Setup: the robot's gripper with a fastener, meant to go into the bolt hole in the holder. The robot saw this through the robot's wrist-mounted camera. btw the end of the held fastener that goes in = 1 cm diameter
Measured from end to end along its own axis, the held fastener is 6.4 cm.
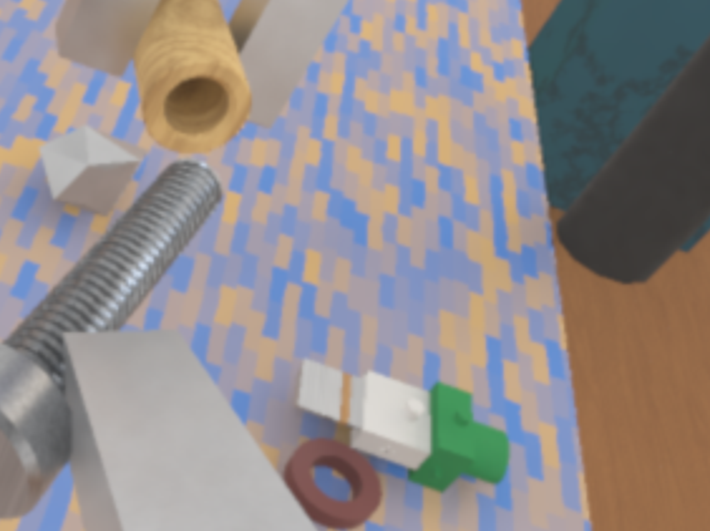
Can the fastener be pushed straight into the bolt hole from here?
No. Swing the fastener's tail end 27 degrees right and 14 degrees to the far side, pivoting on its leading end. Move the fastener 0.34 cm right and 0.19 cm to the far side. Then guide it straight in.
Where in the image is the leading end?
[193, 185]
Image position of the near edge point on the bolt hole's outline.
[190, 81]
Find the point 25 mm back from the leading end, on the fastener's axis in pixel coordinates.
[120, 269]
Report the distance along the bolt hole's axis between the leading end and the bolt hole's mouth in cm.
2.38 cm
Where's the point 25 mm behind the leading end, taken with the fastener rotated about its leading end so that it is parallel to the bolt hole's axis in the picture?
[217, 295]
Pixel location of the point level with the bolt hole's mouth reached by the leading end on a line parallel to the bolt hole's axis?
[174, 105]
